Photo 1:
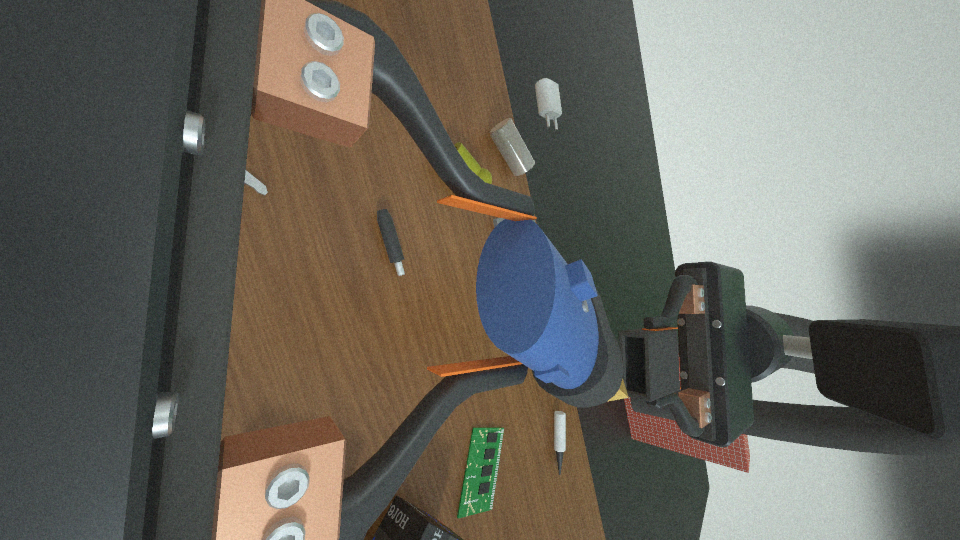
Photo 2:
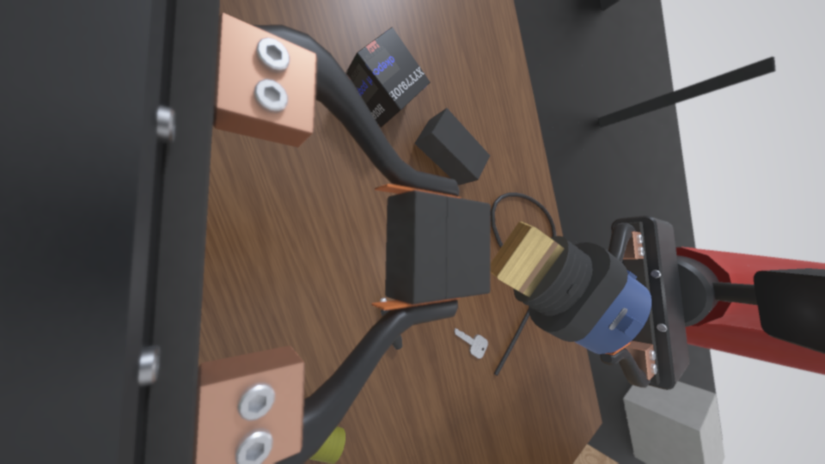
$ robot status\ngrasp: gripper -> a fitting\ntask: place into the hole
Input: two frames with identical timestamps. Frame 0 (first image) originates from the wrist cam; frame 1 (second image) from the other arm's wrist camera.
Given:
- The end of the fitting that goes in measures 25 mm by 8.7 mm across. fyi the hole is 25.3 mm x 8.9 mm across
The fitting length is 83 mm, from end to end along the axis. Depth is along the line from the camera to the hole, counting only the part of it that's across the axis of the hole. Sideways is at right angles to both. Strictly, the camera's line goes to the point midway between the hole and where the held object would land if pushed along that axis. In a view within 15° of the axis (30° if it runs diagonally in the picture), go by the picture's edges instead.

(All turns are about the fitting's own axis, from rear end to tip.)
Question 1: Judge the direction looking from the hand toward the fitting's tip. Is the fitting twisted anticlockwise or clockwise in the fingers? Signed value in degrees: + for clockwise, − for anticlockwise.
-26

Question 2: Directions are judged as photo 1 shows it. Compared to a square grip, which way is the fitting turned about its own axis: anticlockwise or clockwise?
Anticlockwise

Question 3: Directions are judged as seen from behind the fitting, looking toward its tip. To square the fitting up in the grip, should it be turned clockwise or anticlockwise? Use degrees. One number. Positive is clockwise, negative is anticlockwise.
26

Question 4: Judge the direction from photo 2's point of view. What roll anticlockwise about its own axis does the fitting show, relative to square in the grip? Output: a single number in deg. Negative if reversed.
-26
